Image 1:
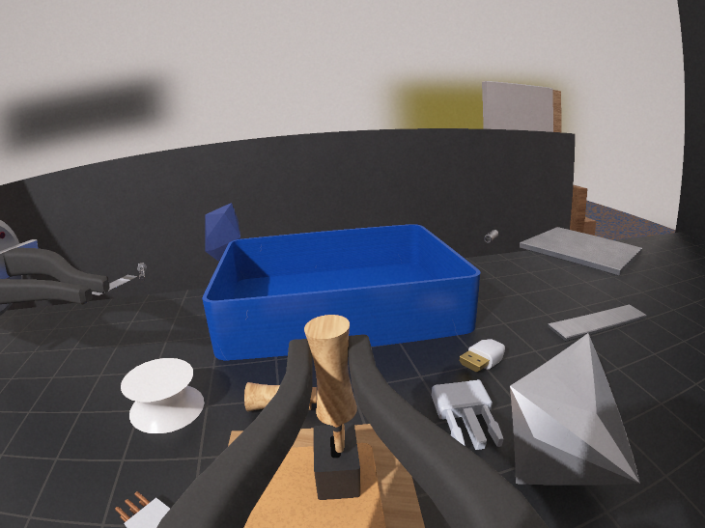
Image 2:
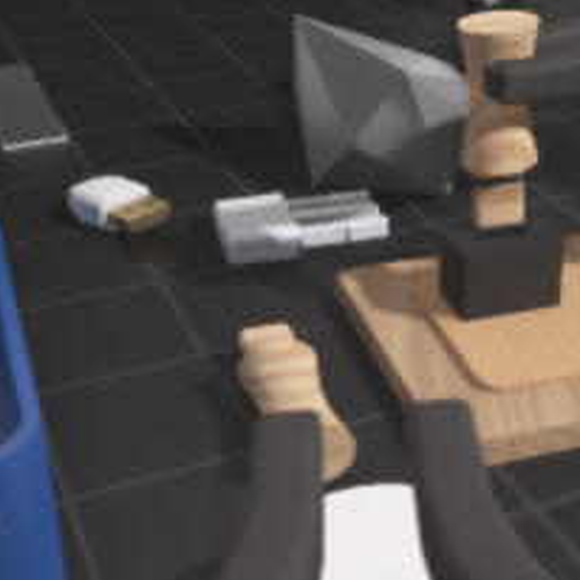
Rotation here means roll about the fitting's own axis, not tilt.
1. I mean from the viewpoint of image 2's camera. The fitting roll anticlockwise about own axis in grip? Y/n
no
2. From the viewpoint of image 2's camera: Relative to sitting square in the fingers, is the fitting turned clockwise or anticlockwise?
clockwise
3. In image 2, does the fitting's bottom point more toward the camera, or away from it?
away
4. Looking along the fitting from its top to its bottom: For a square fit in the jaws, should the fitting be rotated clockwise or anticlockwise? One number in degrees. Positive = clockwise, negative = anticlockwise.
-6.0
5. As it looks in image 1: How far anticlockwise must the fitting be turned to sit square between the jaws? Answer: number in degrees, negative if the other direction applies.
6.0
